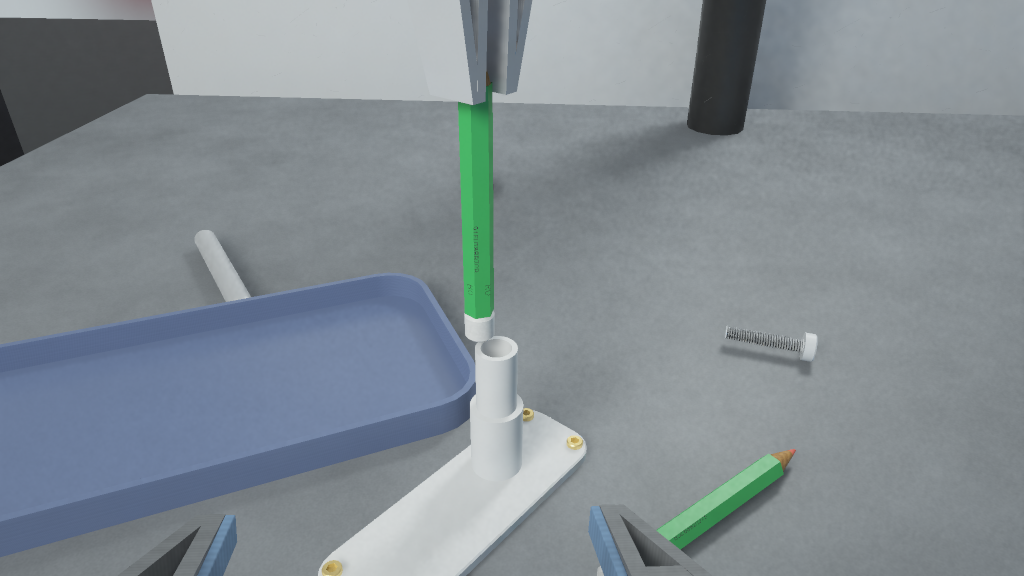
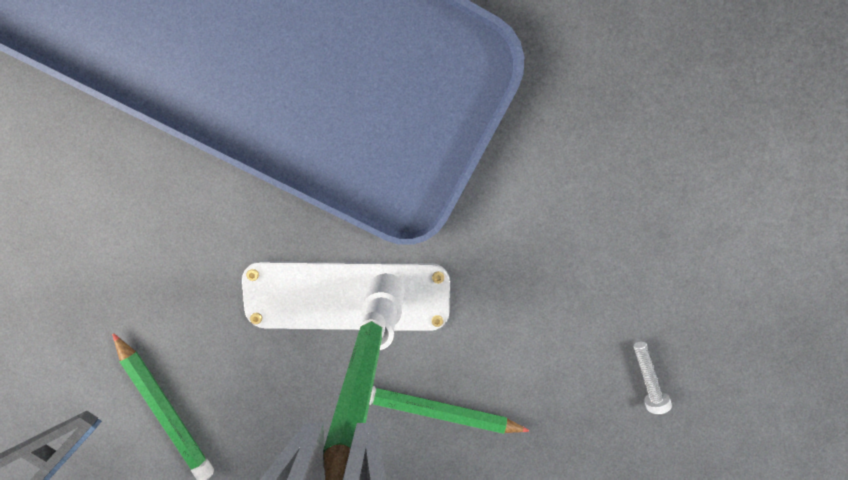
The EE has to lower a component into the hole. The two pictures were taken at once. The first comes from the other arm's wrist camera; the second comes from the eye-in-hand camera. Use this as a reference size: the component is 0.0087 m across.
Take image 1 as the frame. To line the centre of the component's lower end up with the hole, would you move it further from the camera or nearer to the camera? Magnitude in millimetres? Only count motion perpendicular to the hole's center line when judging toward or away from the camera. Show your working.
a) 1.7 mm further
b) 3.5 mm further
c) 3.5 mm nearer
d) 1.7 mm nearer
Image 1: leading end at (479, 335), hole at (496, 348)
Image 2: leading end at (373, 322), hole at (376, 334)
Let g be the gap along the axis, d the offset away from image 1's camera, and s the offset to the right in image 1
s ≈ -4.8 mm
In image 1 it looks 3.7 mm out along the axis: 0.81 g + 0.59 d + 0.01 s = 3.7
In image 2 it looks -4.1 mm out along the axis: 0.44 g - 0.73 d + 0.52 s = -4.1
Solving: g = 2.1 mm, d = 3.5 mm
Answer: c
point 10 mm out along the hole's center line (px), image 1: (496, 319)
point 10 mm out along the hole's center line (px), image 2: (373, 347)
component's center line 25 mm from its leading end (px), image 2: (365, 355)
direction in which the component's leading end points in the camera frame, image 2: [0.01, -0.26, 0.97]
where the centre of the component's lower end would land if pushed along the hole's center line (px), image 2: (374, 319)
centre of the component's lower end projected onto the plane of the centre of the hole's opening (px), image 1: (480, 341)
